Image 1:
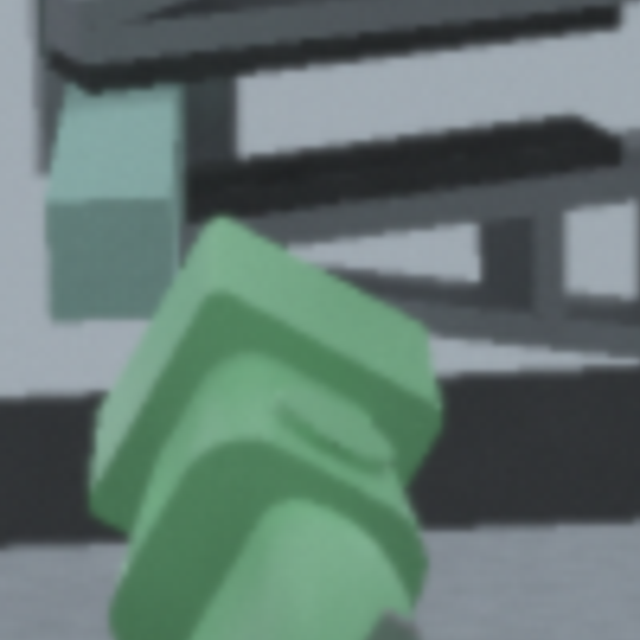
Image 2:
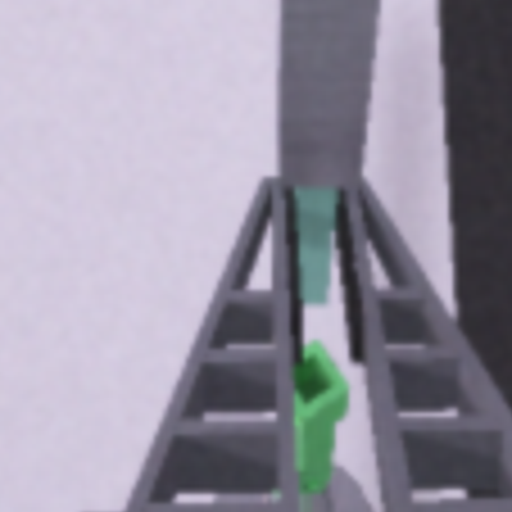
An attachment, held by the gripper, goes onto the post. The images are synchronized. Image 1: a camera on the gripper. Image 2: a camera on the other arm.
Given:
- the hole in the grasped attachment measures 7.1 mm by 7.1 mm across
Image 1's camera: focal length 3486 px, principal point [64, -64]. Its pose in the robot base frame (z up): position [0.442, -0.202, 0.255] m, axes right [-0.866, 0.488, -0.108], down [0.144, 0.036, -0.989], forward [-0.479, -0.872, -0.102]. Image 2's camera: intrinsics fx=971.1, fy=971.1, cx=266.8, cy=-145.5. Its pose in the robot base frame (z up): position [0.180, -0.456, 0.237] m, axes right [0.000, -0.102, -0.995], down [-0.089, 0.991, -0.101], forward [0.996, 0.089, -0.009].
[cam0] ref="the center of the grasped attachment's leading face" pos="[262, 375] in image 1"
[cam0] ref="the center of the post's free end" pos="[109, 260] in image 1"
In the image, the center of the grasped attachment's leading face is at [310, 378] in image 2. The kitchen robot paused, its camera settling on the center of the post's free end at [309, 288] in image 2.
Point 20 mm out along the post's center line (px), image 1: [94, 380]
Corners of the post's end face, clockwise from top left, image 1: [44, 201], [170, 197], [175, 318], [49, 322]
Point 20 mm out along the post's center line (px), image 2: [306, 340]
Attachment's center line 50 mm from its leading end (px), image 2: [303, 480]
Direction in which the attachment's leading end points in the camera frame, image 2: [0.00, -0.79, -0.61]
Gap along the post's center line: 19.1 mm
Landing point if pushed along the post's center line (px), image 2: [313, 330]
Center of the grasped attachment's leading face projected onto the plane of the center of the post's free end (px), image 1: [260, 260]
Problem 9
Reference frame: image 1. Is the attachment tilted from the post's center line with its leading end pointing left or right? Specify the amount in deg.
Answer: 0 degrees
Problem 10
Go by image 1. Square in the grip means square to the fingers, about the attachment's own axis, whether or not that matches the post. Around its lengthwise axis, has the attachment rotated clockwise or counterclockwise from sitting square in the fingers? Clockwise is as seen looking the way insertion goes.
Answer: Clockwise
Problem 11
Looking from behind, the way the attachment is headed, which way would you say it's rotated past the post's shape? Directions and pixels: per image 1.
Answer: Clockwise.
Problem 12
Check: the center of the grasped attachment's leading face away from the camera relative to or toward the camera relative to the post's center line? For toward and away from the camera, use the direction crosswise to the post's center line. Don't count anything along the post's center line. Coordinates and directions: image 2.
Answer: Toward
